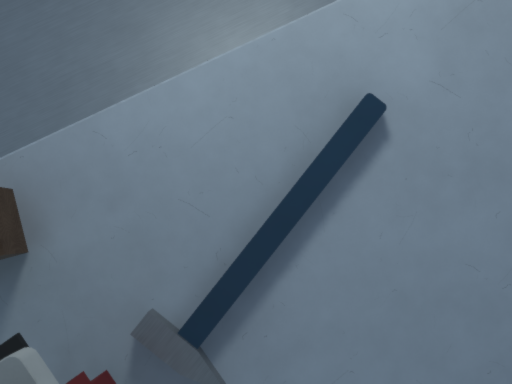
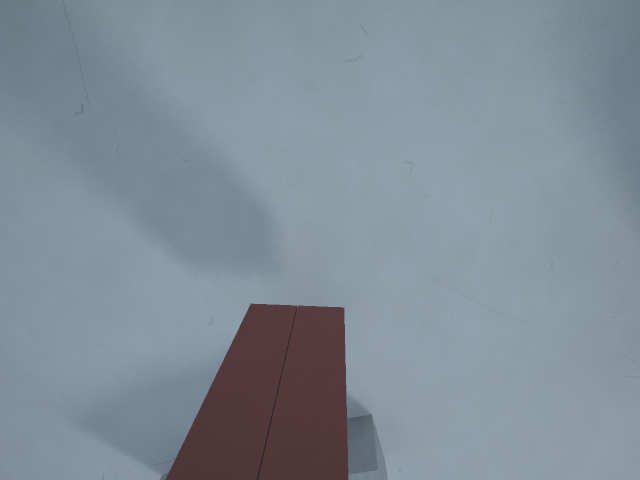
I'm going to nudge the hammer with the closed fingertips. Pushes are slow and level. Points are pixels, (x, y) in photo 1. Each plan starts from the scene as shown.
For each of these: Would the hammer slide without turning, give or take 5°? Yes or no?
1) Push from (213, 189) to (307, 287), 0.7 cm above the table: No
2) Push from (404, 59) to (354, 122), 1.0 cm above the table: Yes
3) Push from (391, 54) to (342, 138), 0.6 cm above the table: Yes
